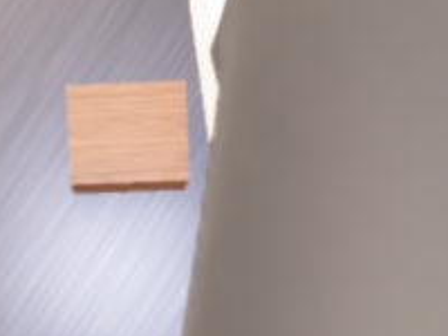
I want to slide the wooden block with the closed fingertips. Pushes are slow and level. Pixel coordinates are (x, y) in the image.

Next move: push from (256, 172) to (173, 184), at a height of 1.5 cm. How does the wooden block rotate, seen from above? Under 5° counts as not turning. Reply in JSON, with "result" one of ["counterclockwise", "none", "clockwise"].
{"result": "clockwise"}
